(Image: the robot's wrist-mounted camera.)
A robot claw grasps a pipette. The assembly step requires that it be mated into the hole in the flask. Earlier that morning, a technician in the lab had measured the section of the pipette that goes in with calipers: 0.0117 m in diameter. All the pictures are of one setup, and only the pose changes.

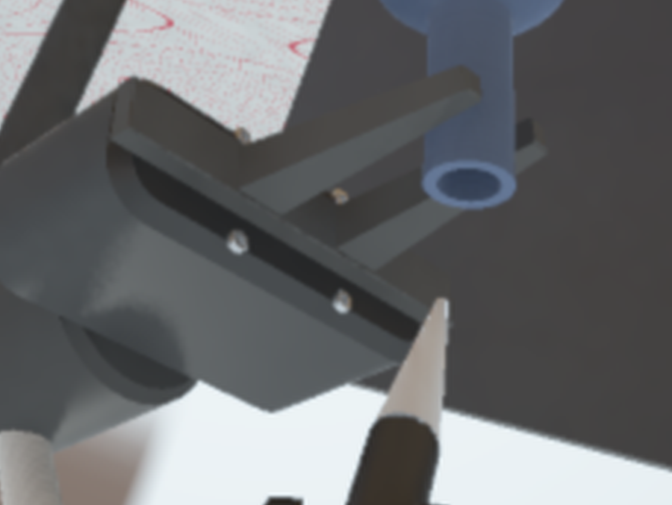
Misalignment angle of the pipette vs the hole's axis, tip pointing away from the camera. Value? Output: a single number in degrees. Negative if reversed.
31.4
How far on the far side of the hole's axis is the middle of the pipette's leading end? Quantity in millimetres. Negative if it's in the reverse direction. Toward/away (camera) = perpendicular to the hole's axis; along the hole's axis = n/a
7.7
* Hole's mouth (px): [469, 185]
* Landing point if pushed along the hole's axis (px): [444, 203]
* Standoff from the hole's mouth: 22.1 mm

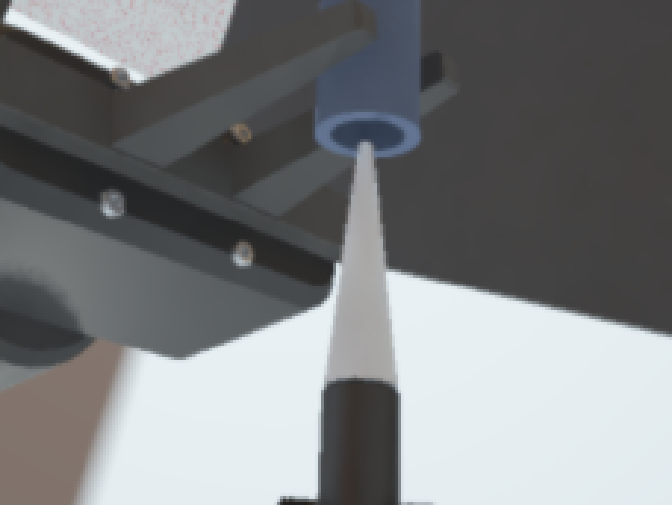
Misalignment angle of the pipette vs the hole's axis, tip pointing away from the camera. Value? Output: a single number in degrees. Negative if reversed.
0.1
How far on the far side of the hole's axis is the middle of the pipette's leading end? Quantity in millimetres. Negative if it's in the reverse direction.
-0.1
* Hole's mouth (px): [367, 135]
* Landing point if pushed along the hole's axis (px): [365, 135]
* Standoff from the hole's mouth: 1.8 mm

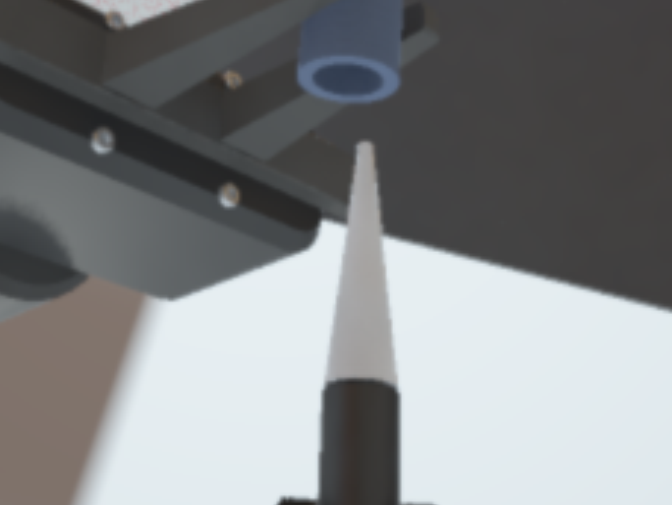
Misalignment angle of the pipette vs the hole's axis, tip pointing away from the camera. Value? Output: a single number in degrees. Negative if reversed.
1.2
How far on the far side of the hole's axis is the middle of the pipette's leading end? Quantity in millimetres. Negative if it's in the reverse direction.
-1.8
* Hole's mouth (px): [348, 80]
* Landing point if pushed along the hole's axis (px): [369, 76]
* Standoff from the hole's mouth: 13.2 mm

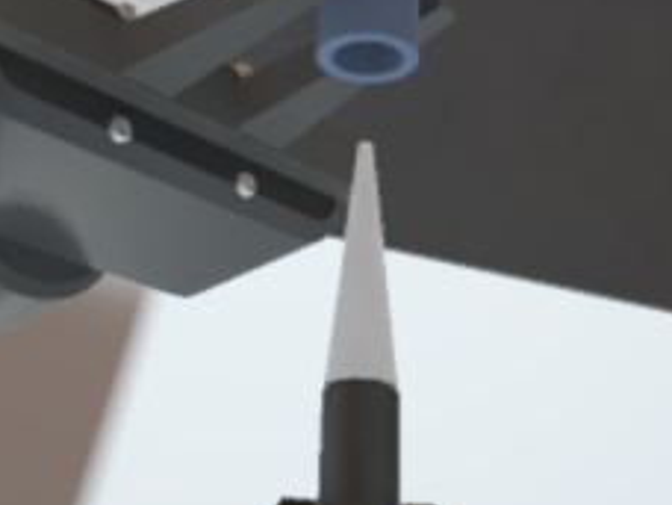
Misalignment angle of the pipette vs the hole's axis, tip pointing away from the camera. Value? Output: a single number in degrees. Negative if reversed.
0.0
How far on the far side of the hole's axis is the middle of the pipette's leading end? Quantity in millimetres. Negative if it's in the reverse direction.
0.0
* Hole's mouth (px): [367, 58]
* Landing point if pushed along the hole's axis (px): [367, 58]
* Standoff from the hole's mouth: 17.0 mm

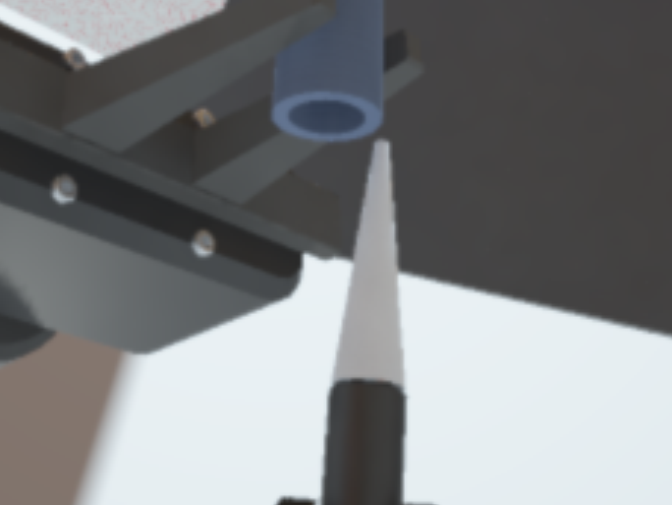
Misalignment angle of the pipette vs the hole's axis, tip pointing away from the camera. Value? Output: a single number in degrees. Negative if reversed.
-0.8
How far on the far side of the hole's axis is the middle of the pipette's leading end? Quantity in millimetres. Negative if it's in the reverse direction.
9.1
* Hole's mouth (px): [326, 117]
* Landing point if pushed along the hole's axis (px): [381, 142]
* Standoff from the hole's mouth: 0.2 mm

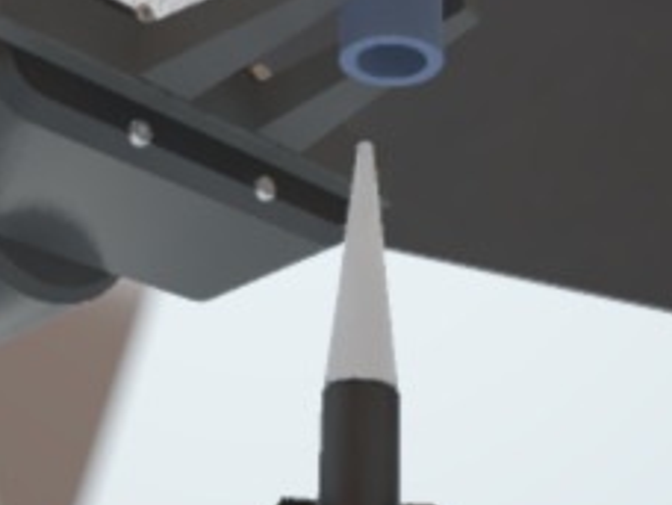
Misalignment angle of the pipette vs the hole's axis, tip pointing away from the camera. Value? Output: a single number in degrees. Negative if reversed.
0.0
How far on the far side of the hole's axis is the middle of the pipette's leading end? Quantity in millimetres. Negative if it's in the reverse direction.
1.7
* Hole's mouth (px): [391, 61]
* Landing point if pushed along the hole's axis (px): [367, 66]
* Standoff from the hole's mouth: 15.5 mm

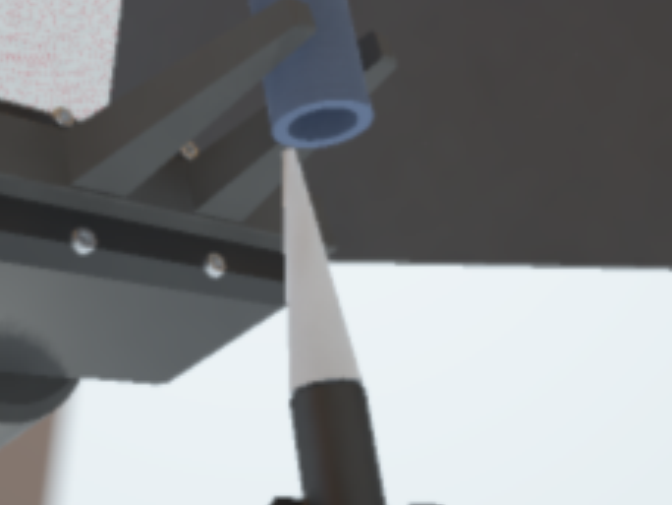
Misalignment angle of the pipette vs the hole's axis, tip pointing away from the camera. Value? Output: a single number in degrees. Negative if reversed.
1.4
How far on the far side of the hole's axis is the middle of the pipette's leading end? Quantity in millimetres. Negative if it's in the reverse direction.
-3.6
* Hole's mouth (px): [322, 124]
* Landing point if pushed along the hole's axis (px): [283, 123]
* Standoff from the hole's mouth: 5.6 mm

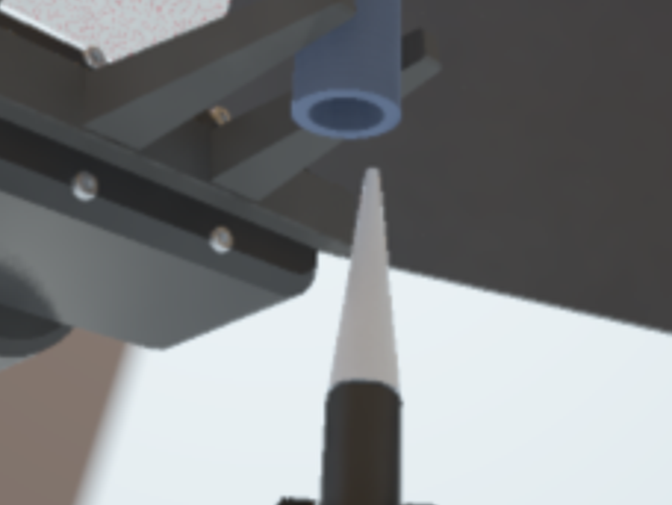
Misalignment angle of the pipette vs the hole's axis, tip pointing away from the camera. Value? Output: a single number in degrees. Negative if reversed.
9.0
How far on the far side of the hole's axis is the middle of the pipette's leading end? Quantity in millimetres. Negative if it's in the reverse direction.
17.8
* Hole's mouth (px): [346, 114]
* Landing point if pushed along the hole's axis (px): [372, 159]
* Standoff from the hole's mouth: 2.5 mm
